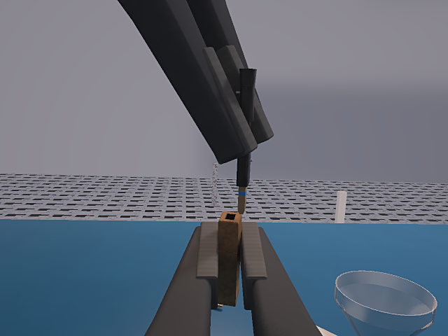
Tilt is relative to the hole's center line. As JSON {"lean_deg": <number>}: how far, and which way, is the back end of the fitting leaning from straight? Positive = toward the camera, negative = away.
{"lean_deg": -6}

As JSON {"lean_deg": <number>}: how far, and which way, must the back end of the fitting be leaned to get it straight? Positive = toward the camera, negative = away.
{"lean_deg": 6}

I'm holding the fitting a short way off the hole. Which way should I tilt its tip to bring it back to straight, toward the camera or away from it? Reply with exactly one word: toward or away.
away

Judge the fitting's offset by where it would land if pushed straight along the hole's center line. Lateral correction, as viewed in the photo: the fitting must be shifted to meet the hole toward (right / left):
Left

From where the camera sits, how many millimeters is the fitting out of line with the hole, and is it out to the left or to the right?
3.7 mm, to the right

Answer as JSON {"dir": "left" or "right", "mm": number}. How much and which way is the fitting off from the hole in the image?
{"dir": "right", "mm": 3.7}
